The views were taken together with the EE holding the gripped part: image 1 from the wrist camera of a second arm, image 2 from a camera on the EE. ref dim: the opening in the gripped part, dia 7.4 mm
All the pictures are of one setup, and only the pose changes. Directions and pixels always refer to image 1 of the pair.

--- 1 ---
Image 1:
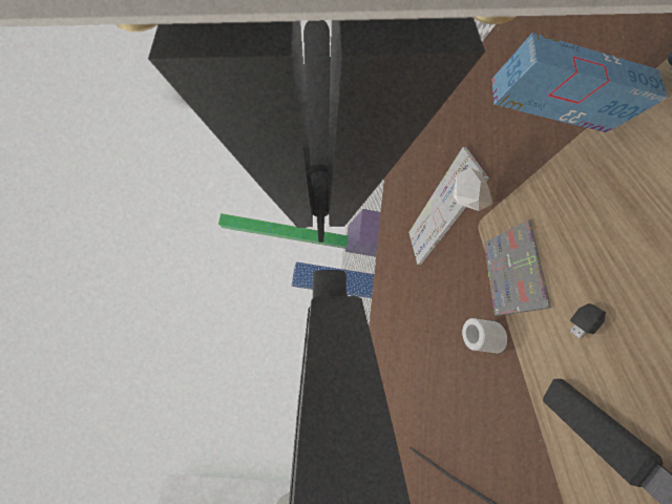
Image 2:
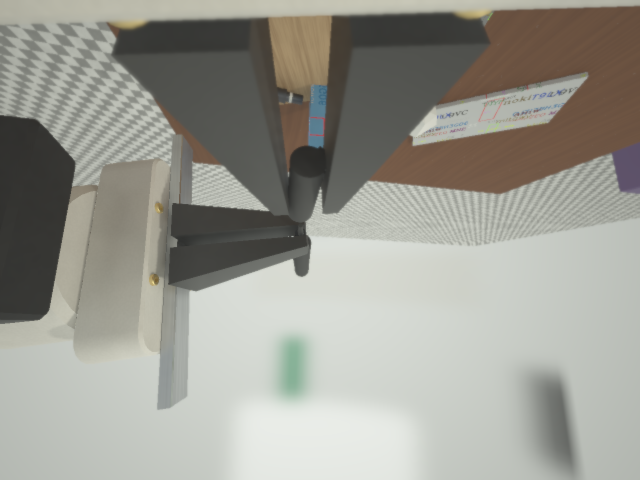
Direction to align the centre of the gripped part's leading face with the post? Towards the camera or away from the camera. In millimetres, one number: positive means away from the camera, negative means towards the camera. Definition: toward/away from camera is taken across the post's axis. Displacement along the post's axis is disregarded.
-0.3
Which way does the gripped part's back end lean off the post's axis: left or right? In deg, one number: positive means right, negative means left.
-1

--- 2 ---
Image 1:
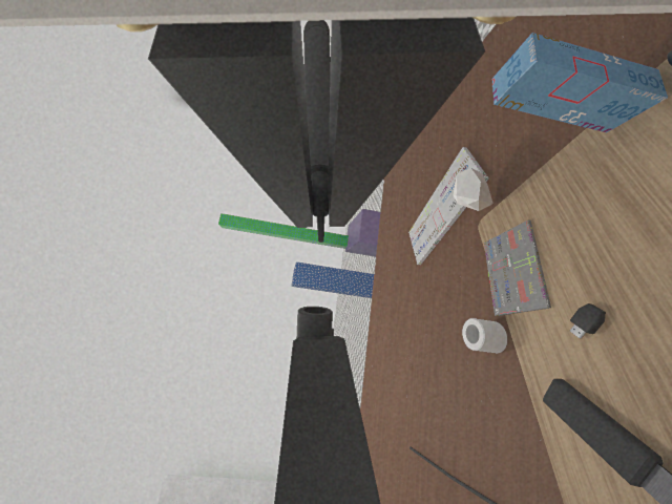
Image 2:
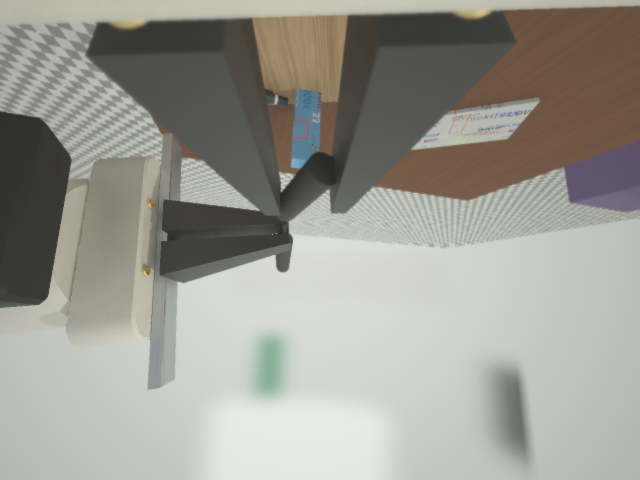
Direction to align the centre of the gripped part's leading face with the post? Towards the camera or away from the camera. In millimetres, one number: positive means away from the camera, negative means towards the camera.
0.2
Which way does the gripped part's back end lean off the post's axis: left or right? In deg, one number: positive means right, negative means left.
-4

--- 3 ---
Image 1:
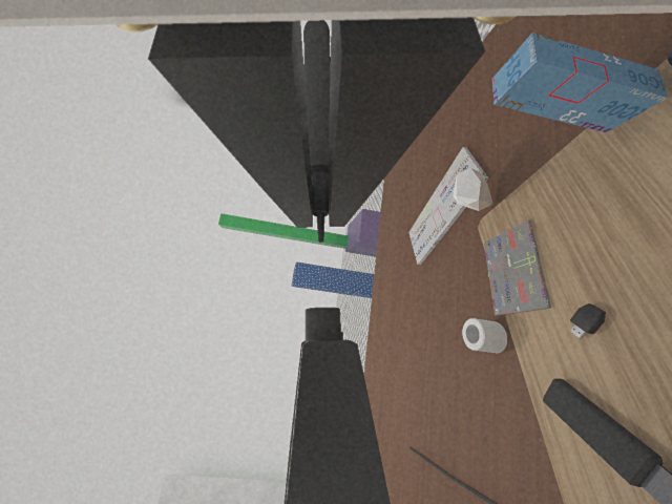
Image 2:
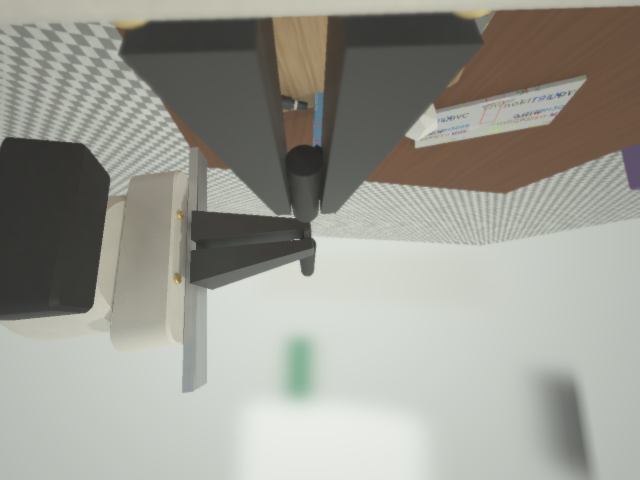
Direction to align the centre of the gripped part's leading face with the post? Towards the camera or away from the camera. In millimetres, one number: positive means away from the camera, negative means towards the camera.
0.0
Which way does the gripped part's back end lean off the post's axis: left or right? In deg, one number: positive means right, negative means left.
0

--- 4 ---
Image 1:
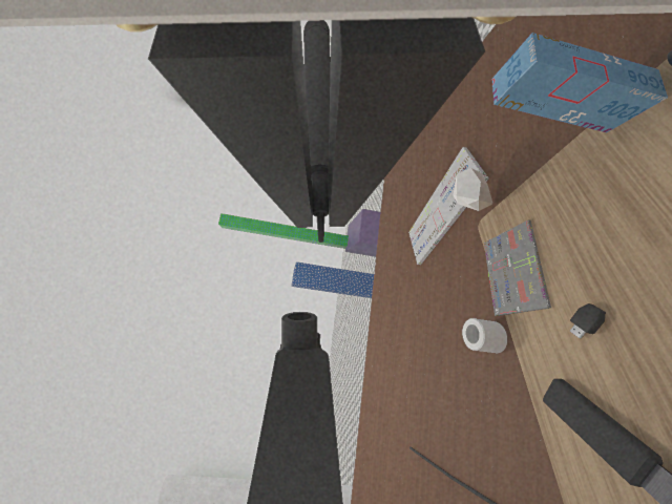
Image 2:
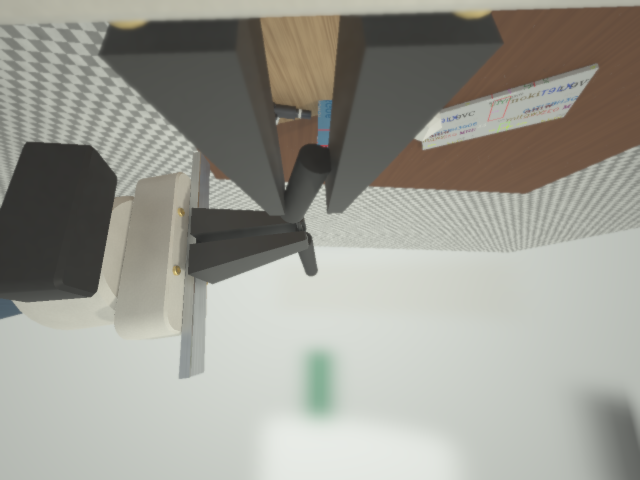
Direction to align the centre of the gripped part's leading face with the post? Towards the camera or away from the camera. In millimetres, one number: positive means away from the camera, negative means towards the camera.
0.4
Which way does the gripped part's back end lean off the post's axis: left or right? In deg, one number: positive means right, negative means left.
-1

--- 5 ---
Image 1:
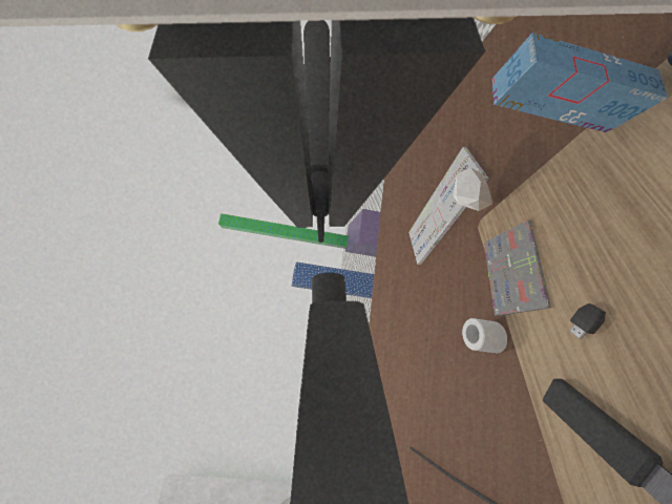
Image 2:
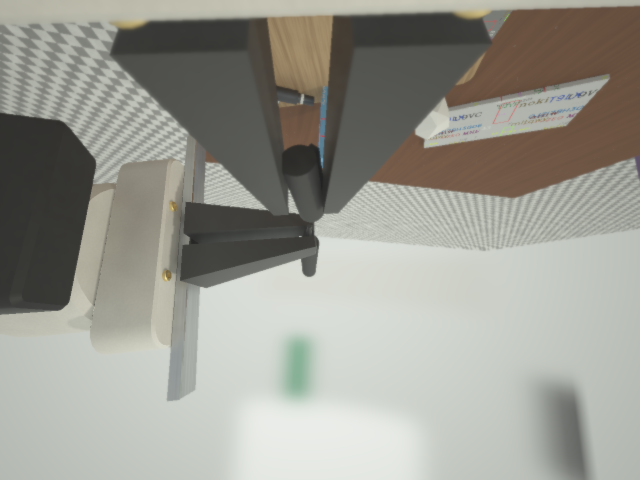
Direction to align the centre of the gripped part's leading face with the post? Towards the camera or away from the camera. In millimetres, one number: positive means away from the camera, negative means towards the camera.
-1.4
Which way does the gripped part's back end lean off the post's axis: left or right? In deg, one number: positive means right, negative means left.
1

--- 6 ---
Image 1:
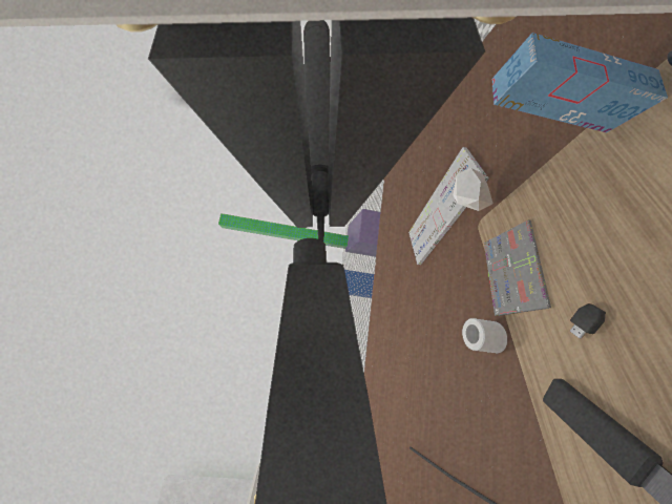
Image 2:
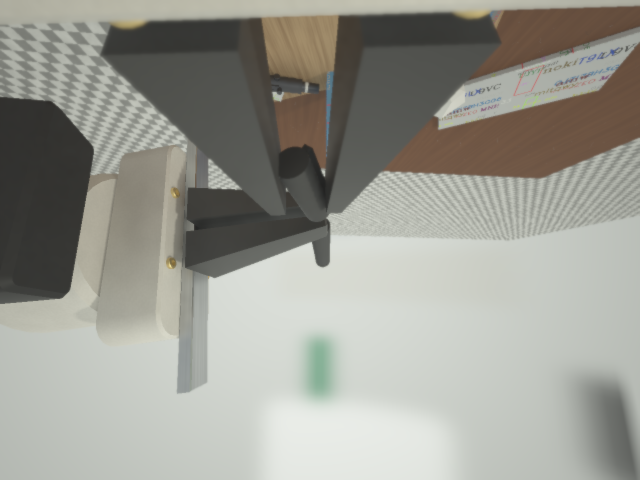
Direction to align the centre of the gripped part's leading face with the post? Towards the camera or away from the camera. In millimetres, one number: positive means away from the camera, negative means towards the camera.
0.2
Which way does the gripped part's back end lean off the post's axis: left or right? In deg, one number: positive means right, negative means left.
1
